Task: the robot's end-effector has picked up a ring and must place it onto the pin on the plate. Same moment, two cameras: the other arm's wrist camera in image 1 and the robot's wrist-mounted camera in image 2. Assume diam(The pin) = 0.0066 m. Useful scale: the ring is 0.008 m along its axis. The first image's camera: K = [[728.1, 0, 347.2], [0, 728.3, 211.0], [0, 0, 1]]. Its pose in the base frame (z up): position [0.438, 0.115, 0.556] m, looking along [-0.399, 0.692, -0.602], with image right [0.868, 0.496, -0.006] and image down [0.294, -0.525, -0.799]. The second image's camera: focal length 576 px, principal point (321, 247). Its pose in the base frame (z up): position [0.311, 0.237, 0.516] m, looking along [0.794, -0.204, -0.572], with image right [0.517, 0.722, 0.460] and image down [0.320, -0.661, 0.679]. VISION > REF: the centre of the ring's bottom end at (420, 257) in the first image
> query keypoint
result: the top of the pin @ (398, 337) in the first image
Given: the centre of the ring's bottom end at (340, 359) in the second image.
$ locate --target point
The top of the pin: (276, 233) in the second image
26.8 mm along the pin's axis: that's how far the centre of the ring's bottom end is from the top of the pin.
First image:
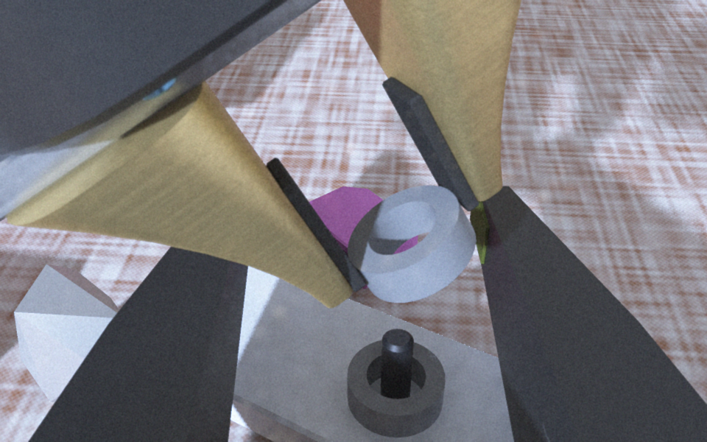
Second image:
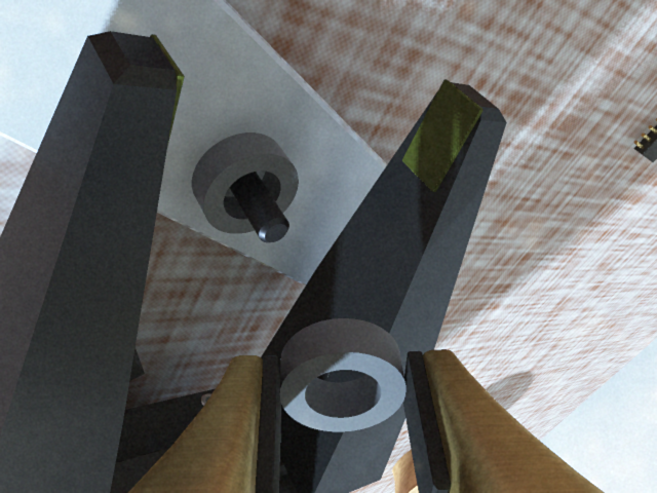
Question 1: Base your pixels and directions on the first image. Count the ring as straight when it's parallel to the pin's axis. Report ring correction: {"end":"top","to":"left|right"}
{"end":"top","to":"right"}
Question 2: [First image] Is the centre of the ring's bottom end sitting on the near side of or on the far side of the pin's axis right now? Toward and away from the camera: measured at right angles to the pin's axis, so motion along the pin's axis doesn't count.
Near side
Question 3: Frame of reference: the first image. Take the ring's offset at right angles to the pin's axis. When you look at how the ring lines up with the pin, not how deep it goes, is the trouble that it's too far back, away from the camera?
No
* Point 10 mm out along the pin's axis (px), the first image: (399, 302)
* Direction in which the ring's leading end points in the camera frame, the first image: [0.47, 0.71, 0.52]
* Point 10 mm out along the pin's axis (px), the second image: (298, 269)
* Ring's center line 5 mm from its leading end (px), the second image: (342, 382)
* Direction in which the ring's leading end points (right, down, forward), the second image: [-0.03, -0.62, 0.78]
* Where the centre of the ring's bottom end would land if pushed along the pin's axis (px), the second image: (277, 255)
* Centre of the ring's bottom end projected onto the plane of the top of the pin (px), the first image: (413, 360)
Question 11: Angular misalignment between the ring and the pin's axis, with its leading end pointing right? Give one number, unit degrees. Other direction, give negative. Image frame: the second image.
20
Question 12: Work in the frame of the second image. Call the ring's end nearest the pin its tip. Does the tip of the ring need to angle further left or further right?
Further left
